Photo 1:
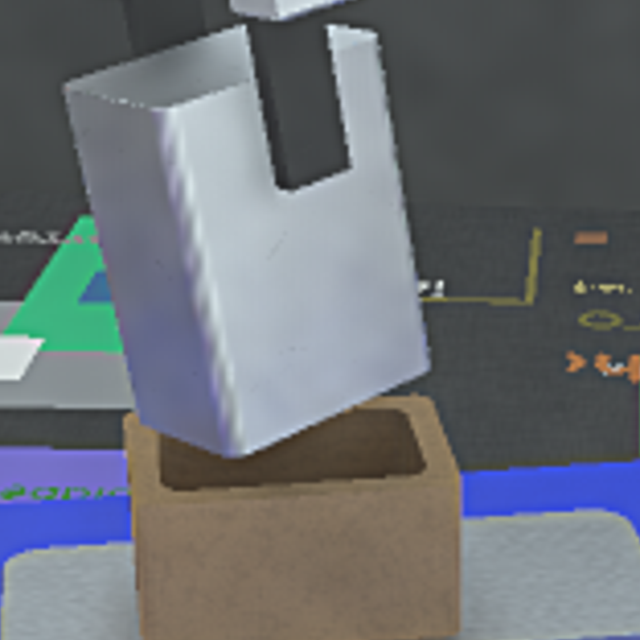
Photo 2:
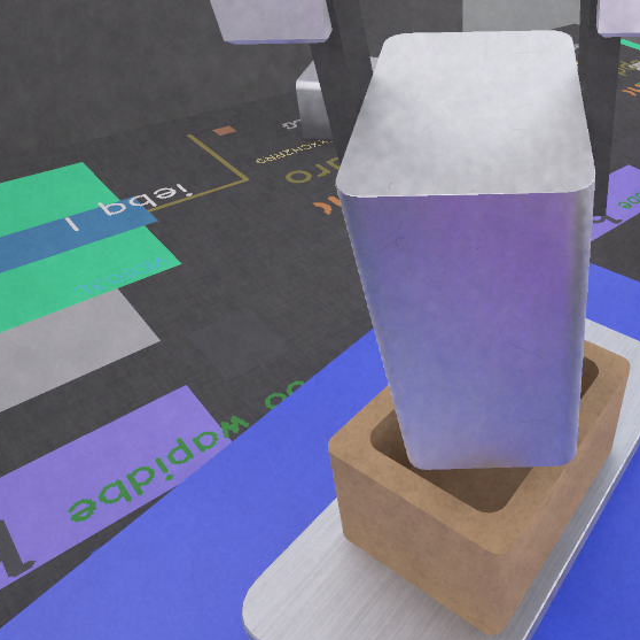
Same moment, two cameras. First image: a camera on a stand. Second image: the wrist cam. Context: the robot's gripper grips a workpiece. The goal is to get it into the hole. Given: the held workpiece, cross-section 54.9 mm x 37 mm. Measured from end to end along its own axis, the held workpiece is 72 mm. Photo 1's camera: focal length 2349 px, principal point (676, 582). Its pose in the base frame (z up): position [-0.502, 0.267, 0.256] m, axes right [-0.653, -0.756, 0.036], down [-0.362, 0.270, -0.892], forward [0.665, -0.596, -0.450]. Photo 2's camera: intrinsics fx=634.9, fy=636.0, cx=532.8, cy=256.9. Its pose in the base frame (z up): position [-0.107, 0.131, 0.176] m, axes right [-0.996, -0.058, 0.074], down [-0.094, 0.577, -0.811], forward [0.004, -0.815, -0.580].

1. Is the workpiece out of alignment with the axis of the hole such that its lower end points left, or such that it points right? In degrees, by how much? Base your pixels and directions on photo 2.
5° right
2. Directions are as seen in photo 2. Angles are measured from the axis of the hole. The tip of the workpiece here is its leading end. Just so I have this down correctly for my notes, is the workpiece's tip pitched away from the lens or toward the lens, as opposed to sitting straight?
Away
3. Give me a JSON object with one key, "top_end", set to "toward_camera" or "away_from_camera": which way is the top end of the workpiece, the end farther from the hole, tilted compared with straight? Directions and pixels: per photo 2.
{"top_end": "toward_camera"}
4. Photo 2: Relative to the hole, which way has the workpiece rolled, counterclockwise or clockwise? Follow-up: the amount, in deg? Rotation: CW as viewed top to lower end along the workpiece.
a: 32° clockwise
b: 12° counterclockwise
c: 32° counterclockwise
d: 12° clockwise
c
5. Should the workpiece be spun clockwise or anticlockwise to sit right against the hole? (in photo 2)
clockwise
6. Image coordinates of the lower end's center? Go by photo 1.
(286, 393)
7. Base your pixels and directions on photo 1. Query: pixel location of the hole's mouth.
(288, 447)
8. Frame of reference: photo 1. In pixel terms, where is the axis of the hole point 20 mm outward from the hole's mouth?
(285, 360)
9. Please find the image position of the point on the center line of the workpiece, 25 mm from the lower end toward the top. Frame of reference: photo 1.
(265, 283)
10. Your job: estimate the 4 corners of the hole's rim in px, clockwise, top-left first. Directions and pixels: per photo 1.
(153, 421), (405, 406), (429, 474), (161, 492)
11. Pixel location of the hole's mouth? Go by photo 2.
(492, 400)
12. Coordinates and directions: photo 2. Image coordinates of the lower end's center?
(494, 365)
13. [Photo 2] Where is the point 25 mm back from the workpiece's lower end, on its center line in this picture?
(488, 293)
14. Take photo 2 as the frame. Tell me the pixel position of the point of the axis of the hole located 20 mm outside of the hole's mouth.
(495, 343)
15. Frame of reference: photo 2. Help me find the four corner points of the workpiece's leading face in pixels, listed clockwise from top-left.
(429, 288), (563, 285), (578, 465), (404, 470)
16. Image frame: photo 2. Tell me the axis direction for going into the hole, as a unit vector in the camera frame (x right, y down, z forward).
[-0.07, 0.81, 0.58]
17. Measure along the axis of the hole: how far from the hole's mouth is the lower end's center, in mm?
12.5 mm
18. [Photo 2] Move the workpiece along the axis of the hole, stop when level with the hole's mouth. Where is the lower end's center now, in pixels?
(492, 400)
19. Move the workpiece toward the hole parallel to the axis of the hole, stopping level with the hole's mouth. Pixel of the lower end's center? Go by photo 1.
(288, 447)
